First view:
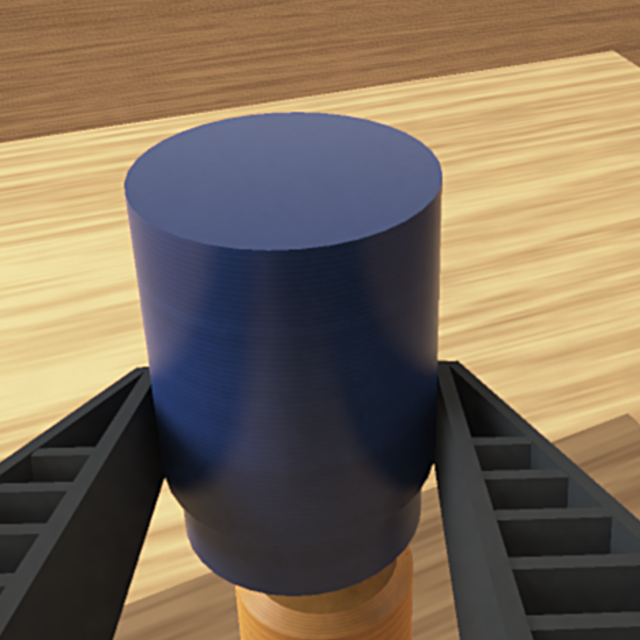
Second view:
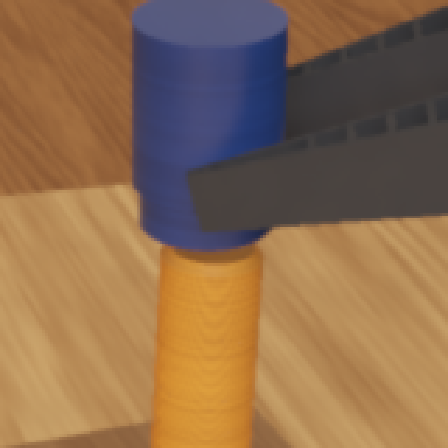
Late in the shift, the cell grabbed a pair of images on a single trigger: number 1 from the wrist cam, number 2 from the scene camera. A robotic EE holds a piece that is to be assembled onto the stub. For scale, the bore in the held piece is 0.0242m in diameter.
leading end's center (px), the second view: (206, 222)
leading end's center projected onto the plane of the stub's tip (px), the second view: (204, 249)
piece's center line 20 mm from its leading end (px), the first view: (297, 375)
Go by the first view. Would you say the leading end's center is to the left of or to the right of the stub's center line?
left
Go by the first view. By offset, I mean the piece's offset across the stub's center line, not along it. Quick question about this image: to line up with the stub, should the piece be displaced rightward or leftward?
It should be displaced rightward.
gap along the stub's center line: 0.65 cm
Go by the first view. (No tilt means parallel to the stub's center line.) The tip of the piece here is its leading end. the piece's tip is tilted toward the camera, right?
yes
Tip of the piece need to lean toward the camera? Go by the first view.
No
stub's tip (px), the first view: (324, 554)
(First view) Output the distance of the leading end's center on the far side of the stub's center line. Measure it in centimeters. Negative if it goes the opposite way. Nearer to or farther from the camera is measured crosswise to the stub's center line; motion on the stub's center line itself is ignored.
0.18
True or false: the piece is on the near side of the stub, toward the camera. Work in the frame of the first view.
False
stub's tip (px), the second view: (212, 245)
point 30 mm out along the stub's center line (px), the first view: (317, 363)
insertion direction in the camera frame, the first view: [-0.02, 0.85, 0.53]
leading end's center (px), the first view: (304, 507)
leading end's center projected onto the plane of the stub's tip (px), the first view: (306, 544)
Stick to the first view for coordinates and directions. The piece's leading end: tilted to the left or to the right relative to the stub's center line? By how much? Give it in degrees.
0°
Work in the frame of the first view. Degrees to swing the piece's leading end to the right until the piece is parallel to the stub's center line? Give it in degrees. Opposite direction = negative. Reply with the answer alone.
0
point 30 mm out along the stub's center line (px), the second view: (220, 115)
